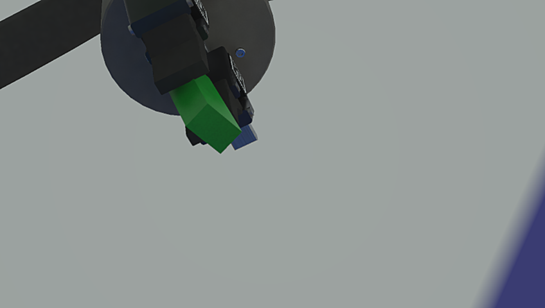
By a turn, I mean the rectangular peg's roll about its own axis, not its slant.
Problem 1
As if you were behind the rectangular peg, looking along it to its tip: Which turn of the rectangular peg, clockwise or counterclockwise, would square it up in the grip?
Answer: counterclockwise
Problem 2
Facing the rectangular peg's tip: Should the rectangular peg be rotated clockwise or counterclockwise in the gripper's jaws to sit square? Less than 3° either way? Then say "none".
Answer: clockwise
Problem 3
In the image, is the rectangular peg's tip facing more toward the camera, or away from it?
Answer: toward
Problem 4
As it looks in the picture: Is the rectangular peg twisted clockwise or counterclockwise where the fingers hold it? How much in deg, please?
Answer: 18° counterclockwise
